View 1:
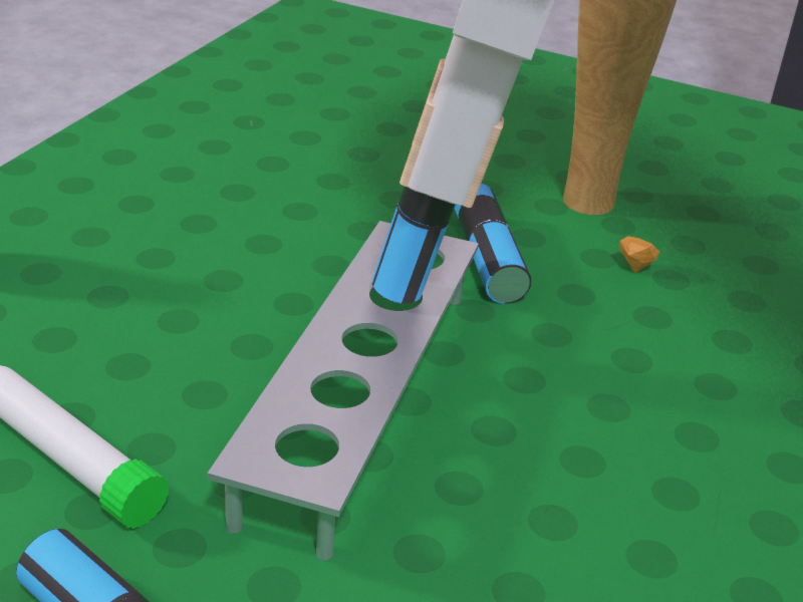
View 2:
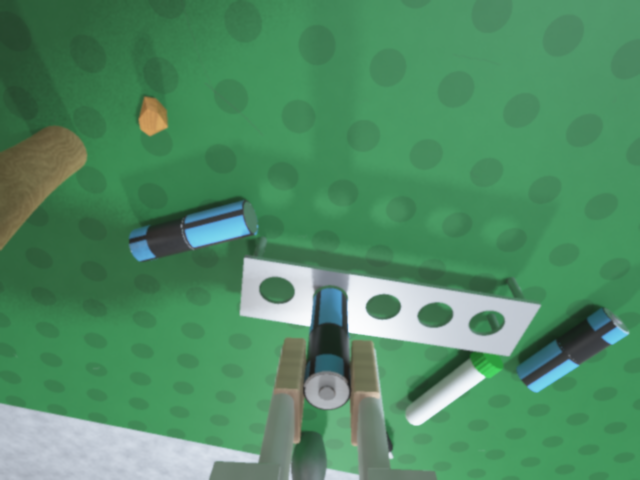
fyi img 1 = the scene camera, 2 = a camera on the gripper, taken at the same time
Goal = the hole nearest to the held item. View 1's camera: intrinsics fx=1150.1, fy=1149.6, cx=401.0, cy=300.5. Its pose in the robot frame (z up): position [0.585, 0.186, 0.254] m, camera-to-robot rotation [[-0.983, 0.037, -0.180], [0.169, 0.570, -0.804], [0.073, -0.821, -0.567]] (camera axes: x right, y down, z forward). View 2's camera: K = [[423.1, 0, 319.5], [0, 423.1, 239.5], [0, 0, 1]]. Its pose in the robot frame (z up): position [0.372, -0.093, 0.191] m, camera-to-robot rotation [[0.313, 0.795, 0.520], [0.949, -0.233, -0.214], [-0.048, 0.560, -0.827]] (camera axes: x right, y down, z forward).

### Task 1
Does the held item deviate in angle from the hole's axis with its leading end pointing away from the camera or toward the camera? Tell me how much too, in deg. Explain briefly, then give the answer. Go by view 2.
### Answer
Leading end at (330, 303)
50 mm back along its center line: (327, 366)
If it were straight, that would be at (326, 384)
The difference has a component of 16.7 px toward the camera
At about 1.57 px/mm, that's 16.7 / 1.57 = 10.6 mm
Its back end leans asin(10.6 / 50) = 12° that way, so its leading end points away from the camera
Answer: Away, 12°

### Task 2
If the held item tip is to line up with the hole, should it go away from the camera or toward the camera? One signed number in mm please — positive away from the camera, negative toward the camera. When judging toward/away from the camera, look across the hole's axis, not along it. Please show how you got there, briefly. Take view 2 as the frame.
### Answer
View 2: leading end at (330, 303), hole at (330, 299)
View 1: leading end at (396, 287), hole at (396, 295)
Let g be the gap along the axis, d the offset away from view 2's camera, and s the offset to the right in view 2
s ≈ 0.0 mm
In view 2 it looks 2.2 mm out along the axis: 0.67 g + 0.74 d = 2.2
In view 1 it looks -0.1 mm across the axis (right is positive): -0.99 d - 0.12 s = -0.1
Solving: g = 3.2 mm, d = 0.1 mm
Answer: -0.1
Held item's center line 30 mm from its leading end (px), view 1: (421, 218)
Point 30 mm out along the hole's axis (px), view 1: (402, 222)
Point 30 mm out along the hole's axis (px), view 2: (328, 342)
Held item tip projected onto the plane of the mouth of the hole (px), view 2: (330, 299)
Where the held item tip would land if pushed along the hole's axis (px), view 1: (395, 295)

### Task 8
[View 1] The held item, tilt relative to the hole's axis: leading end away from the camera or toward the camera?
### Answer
Away
